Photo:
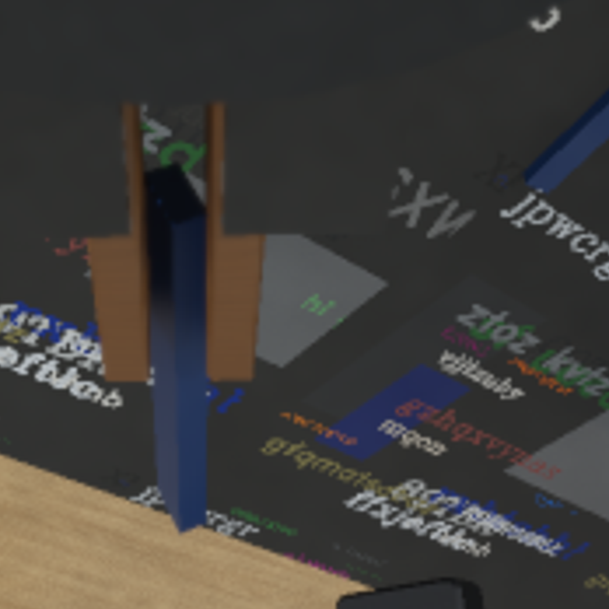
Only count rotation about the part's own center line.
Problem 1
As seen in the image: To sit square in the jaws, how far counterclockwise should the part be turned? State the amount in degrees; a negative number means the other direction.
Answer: -23.0
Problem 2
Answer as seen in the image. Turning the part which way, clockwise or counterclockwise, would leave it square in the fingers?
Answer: clockwise
